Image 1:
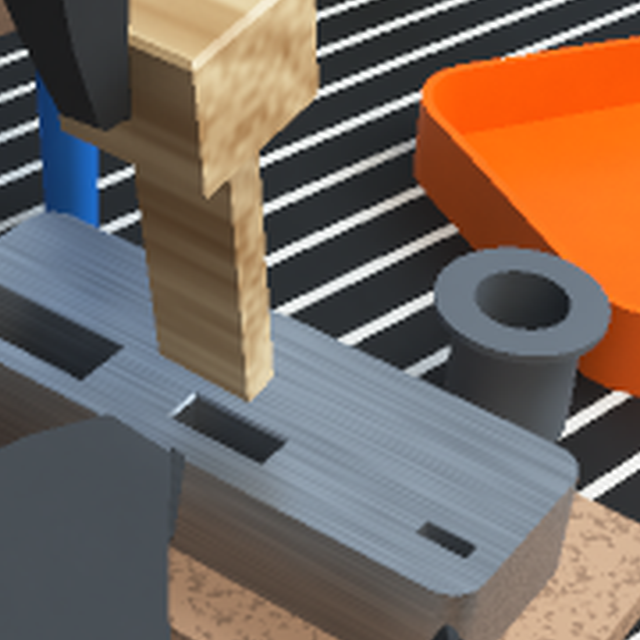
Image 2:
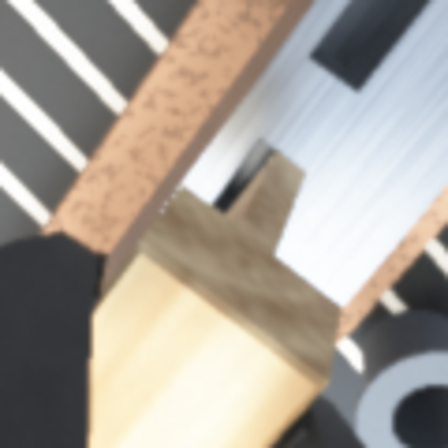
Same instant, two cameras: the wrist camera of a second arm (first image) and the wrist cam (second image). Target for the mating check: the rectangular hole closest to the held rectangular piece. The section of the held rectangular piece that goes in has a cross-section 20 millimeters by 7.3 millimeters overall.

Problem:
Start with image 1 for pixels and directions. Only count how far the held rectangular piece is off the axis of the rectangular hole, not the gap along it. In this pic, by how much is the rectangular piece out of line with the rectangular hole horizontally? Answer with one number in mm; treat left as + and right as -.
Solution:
+2 mm
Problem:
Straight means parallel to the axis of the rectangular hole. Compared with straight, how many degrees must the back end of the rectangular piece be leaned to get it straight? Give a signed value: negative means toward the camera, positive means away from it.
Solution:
+10°
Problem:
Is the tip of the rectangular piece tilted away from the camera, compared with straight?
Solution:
Yes
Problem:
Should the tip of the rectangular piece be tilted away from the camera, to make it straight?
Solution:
No
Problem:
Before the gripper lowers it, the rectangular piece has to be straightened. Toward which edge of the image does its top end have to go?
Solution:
Right
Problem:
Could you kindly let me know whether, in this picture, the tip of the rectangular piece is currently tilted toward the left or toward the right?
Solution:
The tip is tilted toward the right.
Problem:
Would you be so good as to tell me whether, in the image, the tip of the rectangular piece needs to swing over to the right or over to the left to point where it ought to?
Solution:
It needs to swing 5° over to the left.
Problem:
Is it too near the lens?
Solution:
No
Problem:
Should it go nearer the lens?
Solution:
Yes
